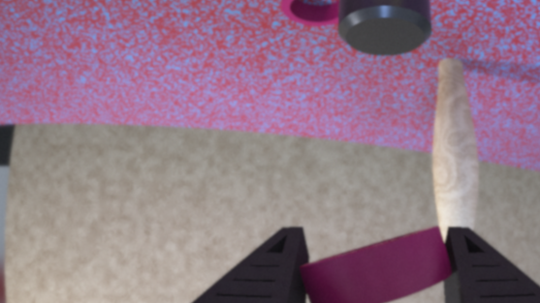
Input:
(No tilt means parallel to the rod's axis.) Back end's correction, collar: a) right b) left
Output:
b
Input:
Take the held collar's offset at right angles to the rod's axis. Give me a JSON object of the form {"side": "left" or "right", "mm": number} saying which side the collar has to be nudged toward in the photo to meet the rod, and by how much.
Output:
{"side": "right", "mm": 3.9}
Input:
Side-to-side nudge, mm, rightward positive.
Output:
3.9 mm
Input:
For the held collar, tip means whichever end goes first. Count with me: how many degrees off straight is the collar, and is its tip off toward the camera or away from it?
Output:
2 degrees, toward the camera.
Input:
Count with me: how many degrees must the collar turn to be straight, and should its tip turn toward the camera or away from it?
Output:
2 degrees, away from the camera.
